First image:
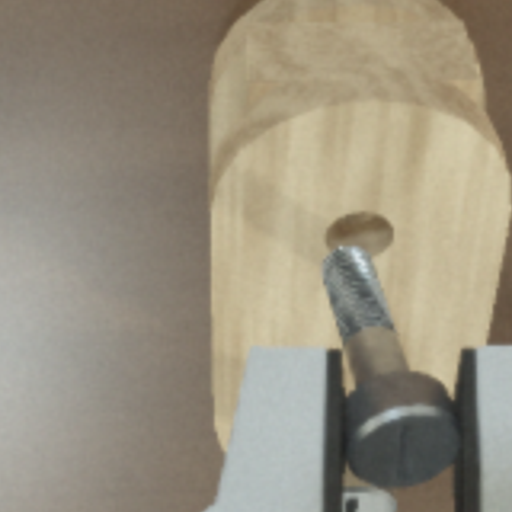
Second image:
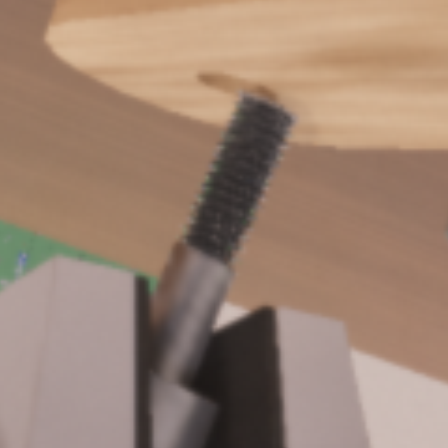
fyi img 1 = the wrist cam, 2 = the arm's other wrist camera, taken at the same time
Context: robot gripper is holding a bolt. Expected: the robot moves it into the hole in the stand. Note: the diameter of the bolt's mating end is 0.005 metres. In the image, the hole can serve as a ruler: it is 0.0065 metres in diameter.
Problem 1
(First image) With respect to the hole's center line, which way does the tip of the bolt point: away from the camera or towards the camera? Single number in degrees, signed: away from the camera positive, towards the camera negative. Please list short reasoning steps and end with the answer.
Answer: Tip at [346, 265]
20 mm back along its center line: [393, 410]
If it were straight, that would be at [367, 436]
The difference has a component of 18.8 px towards the camera
At about 7.04 px/mm, that's 18.8 / 7.04 = 2.7 mm
Its tail end leans asin(2.7 / 20) = 8° that way, so its tip points away from the camera
Final answer: 8
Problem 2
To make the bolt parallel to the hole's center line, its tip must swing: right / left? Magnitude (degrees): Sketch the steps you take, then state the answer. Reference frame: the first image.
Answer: Tip at [346, 265]
20 mm back along its center line: [393, 410]
If it were straight, that would be at [367, 436]
The difference has a component of 28.8 px right
At about 12.28 px/mm, that's 28.8 / 12.28 = 2.3 mm
Its tail end leans asin(2.3 / 20) = 7° that way, so its tip points left
Final answer: right, 7°
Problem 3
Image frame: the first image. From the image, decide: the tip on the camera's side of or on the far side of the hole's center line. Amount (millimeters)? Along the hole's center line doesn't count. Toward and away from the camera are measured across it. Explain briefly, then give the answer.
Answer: The first image: tip at [346, 265], hole at [359, 236]
The second image: tip at [269, 103], hole at [237, 87]
Let g be the gap along the axis, d the offset away from the first image's camera, and s the offset to the right in the first image
s ≈ -1.6 mm
In the first image it looks 2.5 mm out along the axis: 0.71 g + 0.7 d + 0.01 s = 2.5
In the second image it looks 0.5 mm out along the axis: 0.97 g - 0.2 d - 0.1 s = 0.5
Solving: g = 0.9 mm, d = 2.7 mm
Final answer: far side, 2.7 mm
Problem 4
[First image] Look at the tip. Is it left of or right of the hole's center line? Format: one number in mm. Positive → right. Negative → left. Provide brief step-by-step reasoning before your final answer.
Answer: Tip at [346, 265], hole at [359, 236]
Gap along the axis ≈ 0.9 mm
Pushed straight in, it lands at [345, 258]
Its miss has a component of 16.9 px left
Scale that way ≈ 10.77 px/mm
Offset = 16.9 / 10.77 = 1.6 mm
Final answer: -1.6
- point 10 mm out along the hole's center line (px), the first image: [370, 316]
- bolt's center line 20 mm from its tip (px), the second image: [158, 369]
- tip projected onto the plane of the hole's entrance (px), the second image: [272, 91]
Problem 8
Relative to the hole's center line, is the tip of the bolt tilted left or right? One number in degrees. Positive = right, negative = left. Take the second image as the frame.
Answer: 10
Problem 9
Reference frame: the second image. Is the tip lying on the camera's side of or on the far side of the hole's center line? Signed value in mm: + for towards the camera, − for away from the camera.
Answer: 1.6
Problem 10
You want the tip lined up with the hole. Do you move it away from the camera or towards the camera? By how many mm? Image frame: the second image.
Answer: away, 1.6 mm
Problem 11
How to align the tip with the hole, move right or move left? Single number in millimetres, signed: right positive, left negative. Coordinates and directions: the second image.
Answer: -2.6
